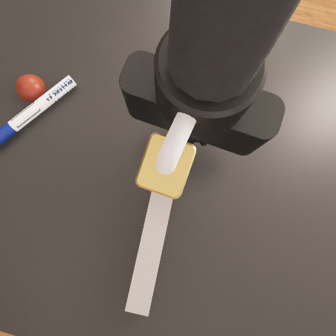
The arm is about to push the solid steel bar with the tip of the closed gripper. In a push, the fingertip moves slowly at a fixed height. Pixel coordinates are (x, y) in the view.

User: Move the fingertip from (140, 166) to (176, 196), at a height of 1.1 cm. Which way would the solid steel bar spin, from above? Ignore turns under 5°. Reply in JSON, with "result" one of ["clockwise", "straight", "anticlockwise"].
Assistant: {"result": "clockwise"}
